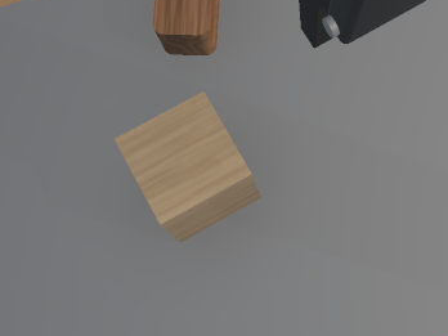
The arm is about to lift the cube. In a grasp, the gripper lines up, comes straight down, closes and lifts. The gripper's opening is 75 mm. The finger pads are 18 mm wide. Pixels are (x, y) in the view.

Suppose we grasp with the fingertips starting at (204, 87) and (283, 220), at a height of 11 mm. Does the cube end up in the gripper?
Yes
